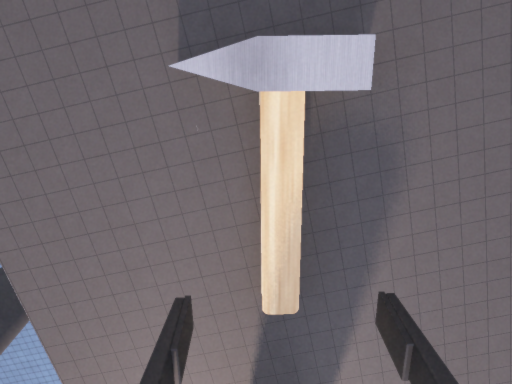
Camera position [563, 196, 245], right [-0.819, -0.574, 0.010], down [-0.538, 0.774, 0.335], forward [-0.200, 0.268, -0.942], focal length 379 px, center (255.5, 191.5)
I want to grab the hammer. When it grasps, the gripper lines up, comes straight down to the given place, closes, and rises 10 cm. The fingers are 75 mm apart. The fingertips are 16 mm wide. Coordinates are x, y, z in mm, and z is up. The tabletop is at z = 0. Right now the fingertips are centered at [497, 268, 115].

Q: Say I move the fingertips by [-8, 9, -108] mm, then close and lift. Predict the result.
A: It swings in the fingers, since they grip too far from its center of mass.
